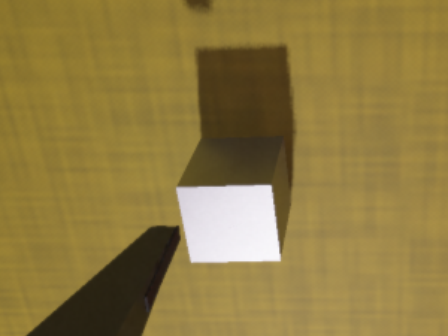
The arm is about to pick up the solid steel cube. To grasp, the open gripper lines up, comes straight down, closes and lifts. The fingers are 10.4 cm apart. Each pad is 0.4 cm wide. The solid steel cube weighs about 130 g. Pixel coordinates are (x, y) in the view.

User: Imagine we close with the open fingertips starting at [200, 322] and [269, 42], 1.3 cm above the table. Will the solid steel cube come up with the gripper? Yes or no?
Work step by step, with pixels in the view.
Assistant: Way in: clear.
The fingers overlap it by 1.3 cm from their tips.
Width at the pads: 2.8 cm
Once gripped, the pads press on it about 15° from head-on.
Weight: about 130 g
Center of mass: [238, 197], 0.2 cm horizontally from the middle of where it's gripped
The pads can hold that.
Answer: Yes
